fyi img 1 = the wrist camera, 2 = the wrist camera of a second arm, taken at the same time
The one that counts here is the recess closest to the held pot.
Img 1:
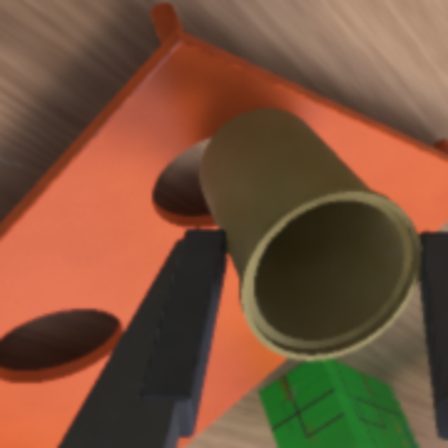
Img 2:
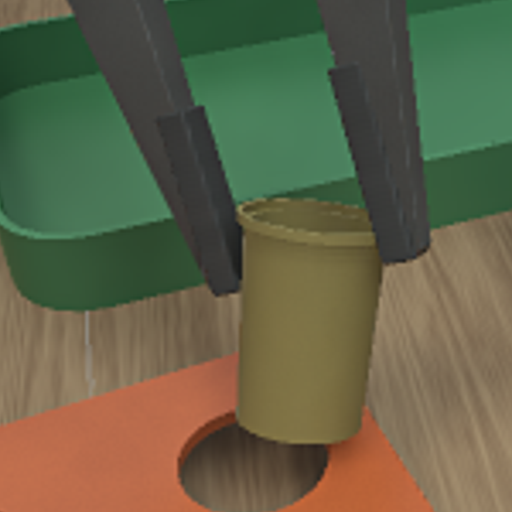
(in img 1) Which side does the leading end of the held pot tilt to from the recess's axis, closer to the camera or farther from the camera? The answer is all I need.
Farther
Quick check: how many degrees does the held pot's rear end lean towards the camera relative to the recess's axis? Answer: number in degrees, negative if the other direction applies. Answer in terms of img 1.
24
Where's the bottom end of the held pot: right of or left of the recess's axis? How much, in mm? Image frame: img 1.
8.8 mm right
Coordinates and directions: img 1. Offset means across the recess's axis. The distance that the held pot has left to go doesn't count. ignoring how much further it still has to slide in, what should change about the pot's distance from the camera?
make it farther
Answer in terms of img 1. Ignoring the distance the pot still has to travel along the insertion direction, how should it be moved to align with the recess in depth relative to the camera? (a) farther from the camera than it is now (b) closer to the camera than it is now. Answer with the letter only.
a
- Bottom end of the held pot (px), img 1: (261, 166)
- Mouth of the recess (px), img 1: (224, 182)
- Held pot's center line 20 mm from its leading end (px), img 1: (290, 210)
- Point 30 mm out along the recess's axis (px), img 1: (267, 294)
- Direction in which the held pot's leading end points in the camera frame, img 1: [-0.37, -0.34, 0.86]
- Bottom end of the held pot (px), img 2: (299, 419)
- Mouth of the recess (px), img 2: (253, 459)
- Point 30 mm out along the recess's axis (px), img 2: (235, 353)
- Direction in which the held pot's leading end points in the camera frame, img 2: [-0.13, 0.93, 0.33]
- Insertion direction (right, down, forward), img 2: [0.00, 0.74, 0.68]
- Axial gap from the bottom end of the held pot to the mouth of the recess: 5.6 mm
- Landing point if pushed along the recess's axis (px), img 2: (301, 438)
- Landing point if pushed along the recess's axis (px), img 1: (253, 147)
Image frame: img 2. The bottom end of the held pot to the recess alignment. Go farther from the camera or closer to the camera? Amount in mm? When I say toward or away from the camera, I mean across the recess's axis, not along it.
4.2 mm closer
